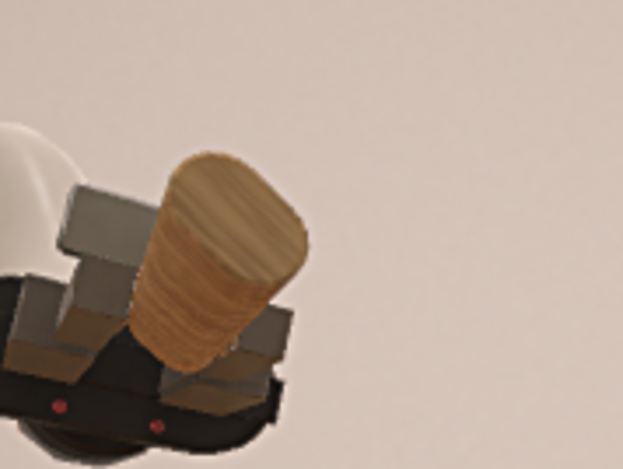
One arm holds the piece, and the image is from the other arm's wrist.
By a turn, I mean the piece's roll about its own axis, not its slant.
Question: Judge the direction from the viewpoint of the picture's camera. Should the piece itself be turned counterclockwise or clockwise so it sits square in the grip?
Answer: counterclockwise
